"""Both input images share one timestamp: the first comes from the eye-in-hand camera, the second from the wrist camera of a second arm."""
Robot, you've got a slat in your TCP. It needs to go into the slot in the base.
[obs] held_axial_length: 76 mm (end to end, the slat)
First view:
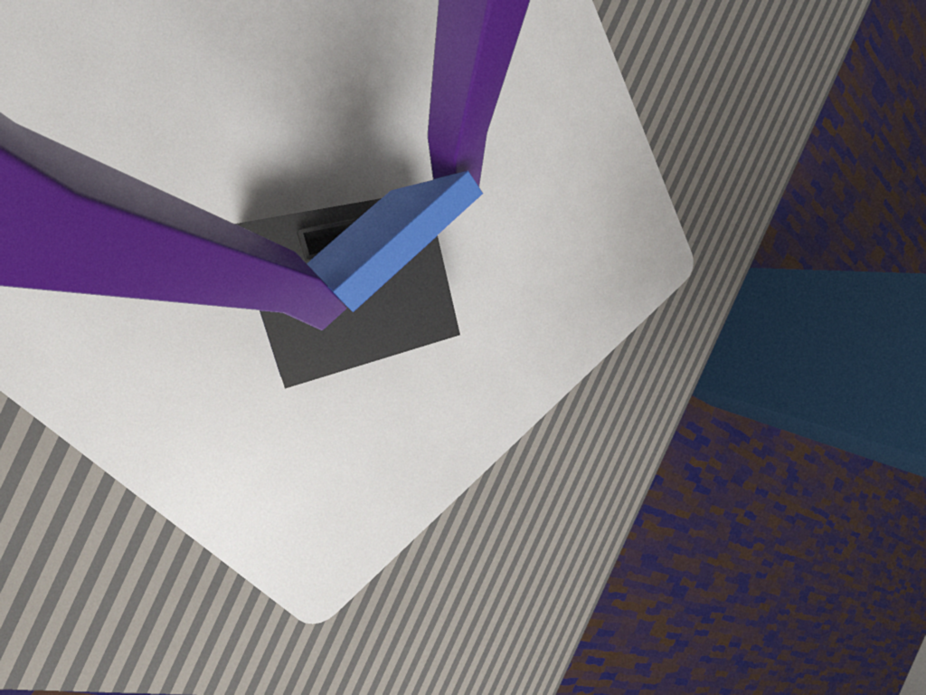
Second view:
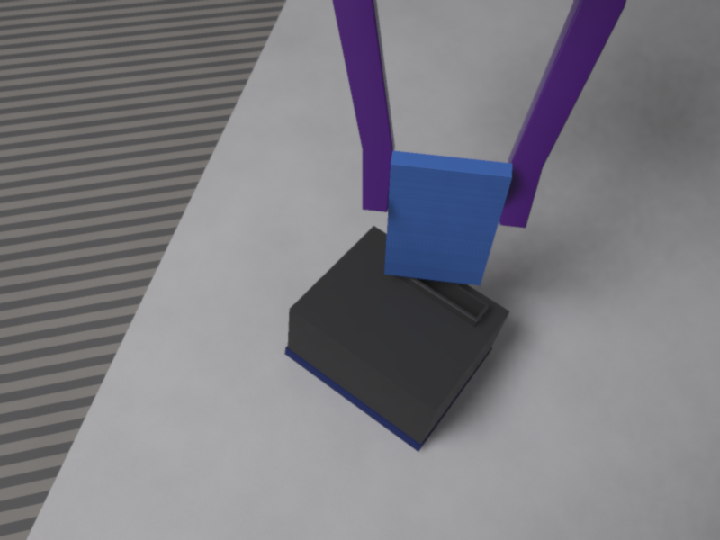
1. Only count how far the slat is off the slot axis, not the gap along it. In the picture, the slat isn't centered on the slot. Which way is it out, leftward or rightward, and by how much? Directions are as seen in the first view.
Leftward, 4.4 mm

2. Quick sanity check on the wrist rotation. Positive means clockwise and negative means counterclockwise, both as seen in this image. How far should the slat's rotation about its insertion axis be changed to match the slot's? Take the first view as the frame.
29°

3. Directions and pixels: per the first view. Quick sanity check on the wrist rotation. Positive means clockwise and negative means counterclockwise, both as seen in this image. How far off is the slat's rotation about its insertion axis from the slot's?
-29°

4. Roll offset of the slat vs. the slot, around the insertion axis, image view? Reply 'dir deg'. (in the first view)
ccw 29

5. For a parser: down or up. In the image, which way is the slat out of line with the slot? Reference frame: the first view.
down

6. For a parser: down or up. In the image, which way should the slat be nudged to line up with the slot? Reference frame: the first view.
up

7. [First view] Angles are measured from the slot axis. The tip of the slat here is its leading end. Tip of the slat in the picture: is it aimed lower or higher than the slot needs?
higher

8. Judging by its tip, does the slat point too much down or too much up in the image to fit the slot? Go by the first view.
up

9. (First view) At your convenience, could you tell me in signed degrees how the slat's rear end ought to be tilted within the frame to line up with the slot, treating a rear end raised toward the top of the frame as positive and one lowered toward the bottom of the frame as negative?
+8°
